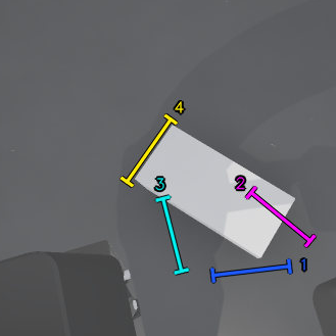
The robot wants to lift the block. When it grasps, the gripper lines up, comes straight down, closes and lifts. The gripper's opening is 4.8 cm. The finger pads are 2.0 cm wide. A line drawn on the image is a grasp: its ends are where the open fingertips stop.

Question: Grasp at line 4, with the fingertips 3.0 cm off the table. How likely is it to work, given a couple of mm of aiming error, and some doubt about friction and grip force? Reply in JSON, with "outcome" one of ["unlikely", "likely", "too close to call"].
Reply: {"outcome": "likely"}
